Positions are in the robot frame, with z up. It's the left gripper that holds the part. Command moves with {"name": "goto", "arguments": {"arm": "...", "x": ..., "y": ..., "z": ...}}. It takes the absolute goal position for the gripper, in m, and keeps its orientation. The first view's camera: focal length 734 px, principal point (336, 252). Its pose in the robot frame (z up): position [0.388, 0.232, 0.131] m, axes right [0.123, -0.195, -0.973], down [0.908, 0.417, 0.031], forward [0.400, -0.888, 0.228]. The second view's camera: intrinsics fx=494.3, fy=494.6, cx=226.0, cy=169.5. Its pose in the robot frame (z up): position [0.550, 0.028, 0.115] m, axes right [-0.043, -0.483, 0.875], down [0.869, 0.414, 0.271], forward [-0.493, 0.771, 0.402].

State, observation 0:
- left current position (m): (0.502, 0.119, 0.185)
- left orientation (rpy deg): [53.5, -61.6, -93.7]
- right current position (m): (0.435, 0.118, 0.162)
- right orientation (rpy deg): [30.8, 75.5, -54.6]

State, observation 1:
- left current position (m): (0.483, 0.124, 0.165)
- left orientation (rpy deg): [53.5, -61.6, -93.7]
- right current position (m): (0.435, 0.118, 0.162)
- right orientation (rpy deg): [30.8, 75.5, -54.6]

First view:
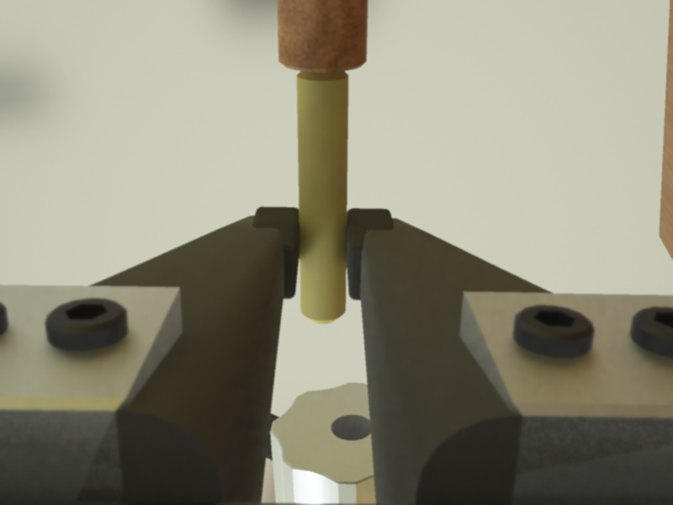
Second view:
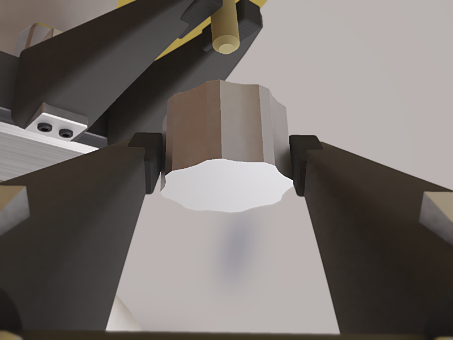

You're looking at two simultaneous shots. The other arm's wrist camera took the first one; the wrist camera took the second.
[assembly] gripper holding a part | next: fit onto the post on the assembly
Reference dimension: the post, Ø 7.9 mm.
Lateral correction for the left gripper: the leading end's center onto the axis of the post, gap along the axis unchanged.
{"name": "goto", "arguments": {"arm": "left", "x": 0.482, "y": 0.128, "z": 0.170}}

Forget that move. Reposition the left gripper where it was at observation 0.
{"name": "goto", "arguments": {"arm": "left", "x": 0.502, "y": 0.119, "z": 0.185}}
